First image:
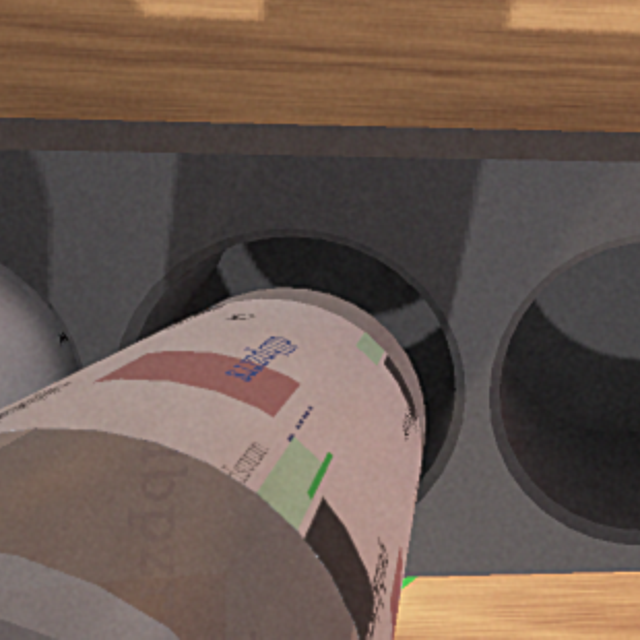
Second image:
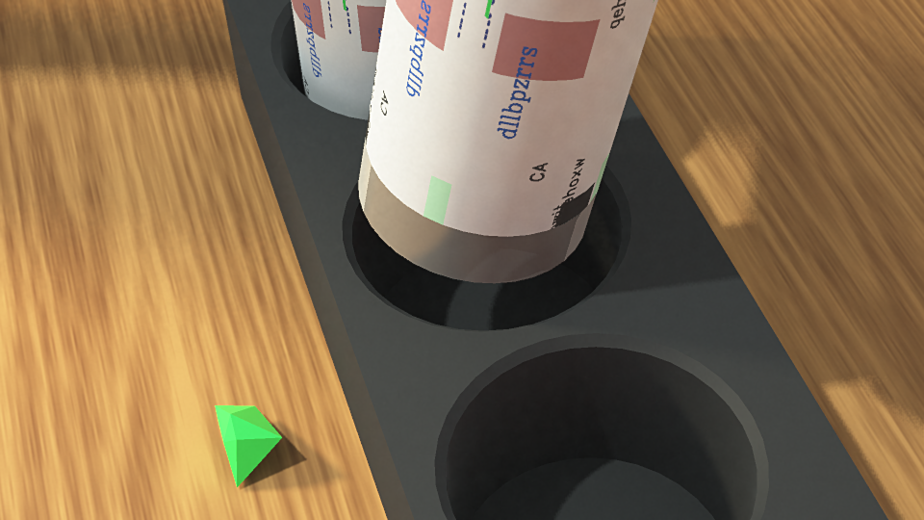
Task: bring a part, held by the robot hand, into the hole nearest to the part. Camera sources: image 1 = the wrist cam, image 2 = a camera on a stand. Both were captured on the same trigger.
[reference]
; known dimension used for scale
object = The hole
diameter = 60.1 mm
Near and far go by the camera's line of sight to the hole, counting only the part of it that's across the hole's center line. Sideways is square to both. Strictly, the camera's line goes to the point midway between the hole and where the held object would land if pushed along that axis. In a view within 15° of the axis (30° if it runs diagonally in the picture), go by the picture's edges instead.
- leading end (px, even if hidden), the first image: [283, 428]
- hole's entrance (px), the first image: [292, 395]
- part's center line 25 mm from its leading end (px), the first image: [246, 477]
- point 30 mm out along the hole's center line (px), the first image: [240, 485]
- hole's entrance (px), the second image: [486, 220]
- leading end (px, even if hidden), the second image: [472, 202]
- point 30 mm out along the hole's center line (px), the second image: [482, 120]
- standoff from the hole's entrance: 0.65 cm
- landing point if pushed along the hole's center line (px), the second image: [473, 223]
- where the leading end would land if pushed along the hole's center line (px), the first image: [292, 411]

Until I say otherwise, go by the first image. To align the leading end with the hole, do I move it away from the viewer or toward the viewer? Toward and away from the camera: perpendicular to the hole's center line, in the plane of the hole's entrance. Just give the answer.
toward

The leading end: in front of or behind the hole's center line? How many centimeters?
behind, 0.27 cm

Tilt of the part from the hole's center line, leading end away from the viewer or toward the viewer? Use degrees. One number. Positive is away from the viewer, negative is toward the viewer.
+11

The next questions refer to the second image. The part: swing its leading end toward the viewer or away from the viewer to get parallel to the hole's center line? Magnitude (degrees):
away, 1°

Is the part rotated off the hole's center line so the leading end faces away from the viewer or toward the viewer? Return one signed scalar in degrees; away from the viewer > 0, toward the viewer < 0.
-1
